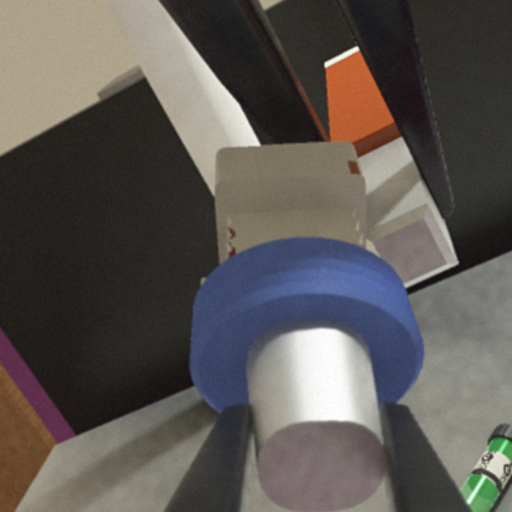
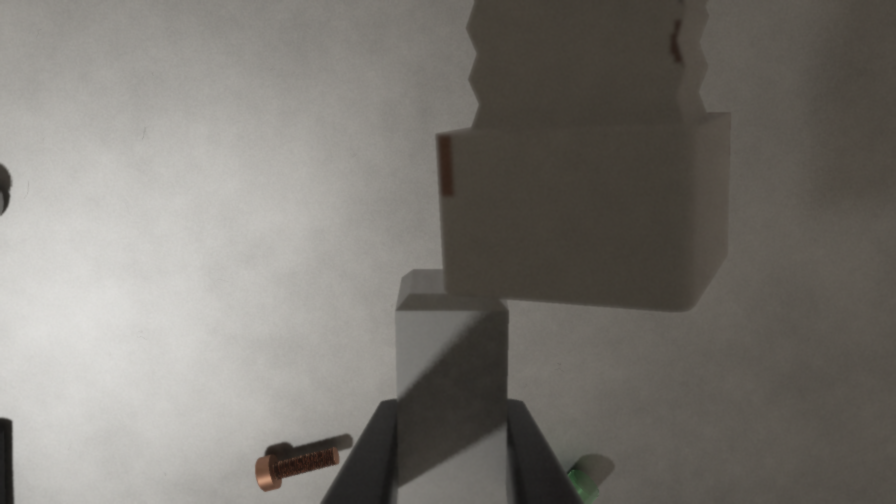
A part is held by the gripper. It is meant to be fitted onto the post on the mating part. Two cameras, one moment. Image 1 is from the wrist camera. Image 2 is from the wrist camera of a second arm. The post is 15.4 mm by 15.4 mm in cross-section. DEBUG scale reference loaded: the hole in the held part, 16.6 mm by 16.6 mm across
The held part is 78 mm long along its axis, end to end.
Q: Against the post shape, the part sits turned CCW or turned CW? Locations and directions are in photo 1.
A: CW
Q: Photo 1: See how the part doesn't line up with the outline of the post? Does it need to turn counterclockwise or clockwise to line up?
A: counterclockwise
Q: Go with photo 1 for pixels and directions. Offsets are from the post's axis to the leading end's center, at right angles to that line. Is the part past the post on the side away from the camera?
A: No
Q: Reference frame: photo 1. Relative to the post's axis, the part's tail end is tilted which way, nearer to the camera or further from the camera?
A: Further
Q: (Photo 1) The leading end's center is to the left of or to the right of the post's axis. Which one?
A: Left
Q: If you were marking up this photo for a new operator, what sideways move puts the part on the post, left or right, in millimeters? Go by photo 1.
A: Right, 23.3 mm
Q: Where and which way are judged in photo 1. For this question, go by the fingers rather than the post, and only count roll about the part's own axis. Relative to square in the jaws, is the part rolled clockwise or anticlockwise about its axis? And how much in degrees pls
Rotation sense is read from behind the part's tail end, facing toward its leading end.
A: 1° anticlockwise
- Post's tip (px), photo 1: (409, 253)
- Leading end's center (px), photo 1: (287, 207)
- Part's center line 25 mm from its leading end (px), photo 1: (295, 266)
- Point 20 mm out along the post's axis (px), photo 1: (419, 297)
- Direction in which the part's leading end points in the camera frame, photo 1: [-0.06, -0.45, 0.89]
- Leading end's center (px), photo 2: (592, 273)
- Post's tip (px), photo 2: (451, 280)
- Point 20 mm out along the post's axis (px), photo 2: (451, 141)
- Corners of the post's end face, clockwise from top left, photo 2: (413, 268), (490, 268), (494, 293), (409, 293)
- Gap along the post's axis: 8.2 mm
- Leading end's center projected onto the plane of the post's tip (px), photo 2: (589, 340)
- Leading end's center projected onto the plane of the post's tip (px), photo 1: (288, 192)
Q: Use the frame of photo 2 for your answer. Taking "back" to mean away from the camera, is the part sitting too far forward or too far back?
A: too far forward
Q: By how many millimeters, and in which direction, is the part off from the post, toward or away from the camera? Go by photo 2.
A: 21.9 mm toward the camera
